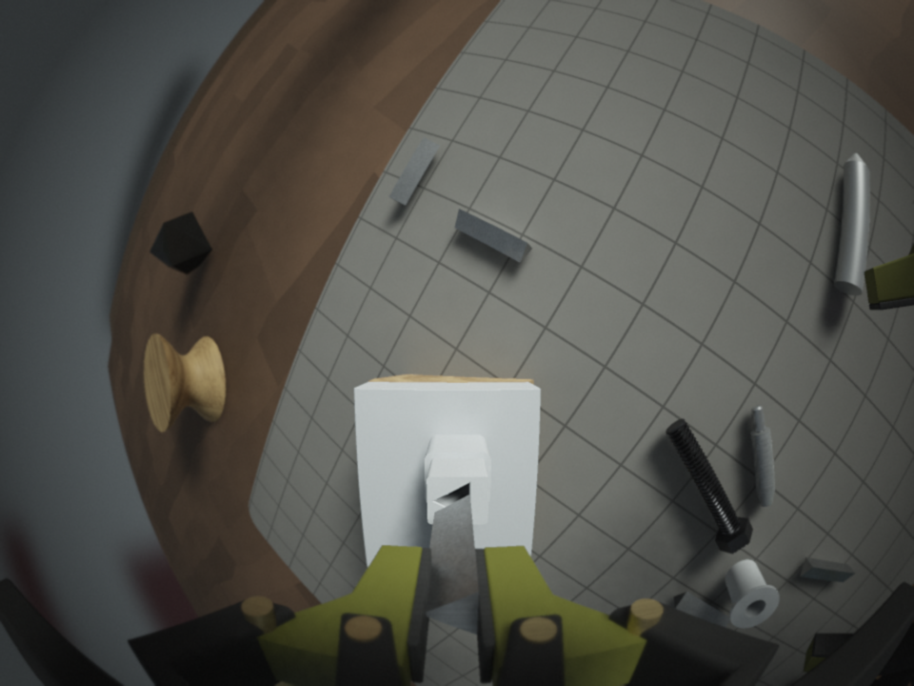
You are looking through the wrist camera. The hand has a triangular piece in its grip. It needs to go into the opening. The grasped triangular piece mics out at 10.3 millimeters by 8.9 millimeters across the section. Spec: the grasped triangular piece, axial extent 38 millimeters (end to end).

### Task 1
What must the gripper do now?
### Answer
It's lined up and straight, so push it straight in.
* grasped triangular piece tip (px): [458, 512]
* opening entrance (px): [457, 501]
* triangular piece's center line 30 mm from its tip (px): [458, 585]
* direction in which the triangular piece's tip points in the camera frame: [0.00, 0.00, 1.00]
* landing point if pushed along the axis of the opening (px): [458, 502]
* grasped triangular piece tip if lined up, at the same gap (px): [457, 511]
